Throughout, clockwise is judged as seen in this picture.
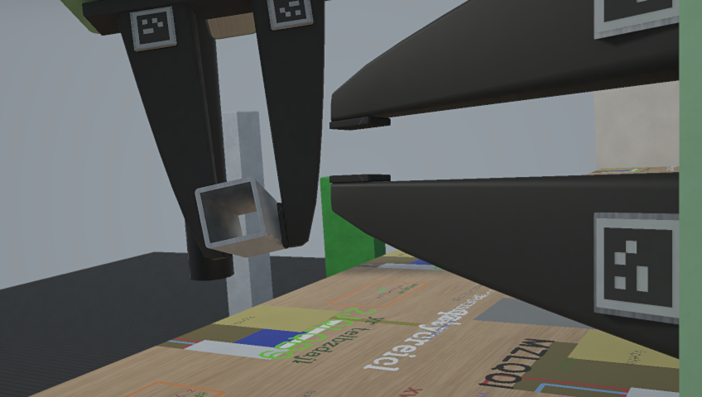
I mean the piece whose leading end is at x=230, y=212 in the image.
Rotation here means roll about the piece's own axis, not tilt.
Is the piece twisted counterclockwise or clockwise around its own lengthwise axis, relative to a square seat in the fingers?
counterclockwise
